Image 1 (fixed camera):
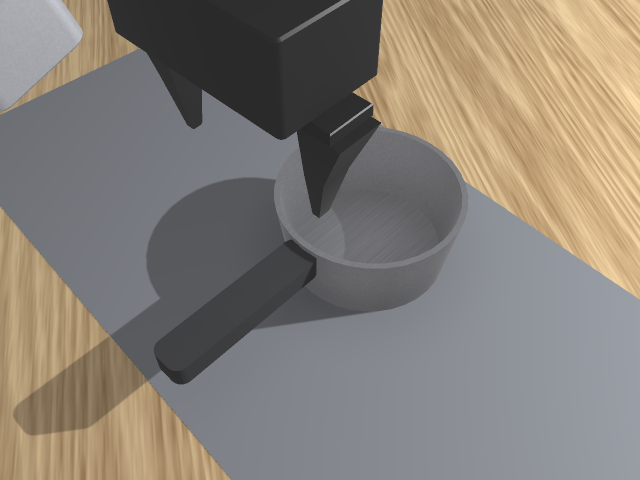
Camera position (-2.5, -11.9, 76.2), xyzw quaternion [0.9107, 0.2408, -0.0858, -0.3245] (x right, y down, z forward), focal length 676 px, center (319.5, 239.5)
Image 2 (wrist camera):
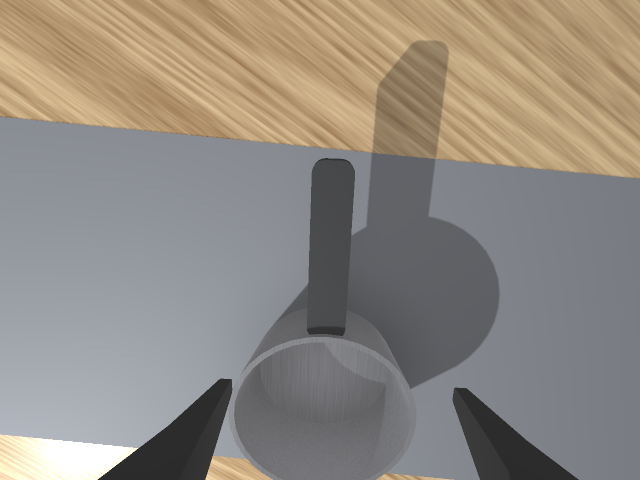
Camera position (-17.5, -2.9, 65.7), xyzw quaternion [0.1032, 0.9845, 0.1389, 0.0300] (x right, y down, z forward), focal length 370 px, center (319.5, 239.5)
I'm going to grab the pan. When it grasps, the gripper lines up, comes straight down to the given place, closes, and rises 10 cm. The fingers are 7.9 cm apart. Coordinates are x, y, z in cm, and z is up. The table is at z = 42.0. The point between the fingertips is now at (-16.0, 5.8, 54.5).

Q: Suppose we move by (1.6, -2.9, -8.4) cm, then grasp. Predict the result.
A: It swings in the fingers, since they grip too far from its center of mass.

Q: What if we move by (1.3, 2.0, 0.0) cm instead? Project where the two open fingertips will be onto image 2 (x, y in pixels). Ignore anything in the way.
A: (213, 434) and (423, 443)

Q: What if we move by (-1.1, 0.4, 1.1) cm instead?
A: (259, 409) and (499, 419)
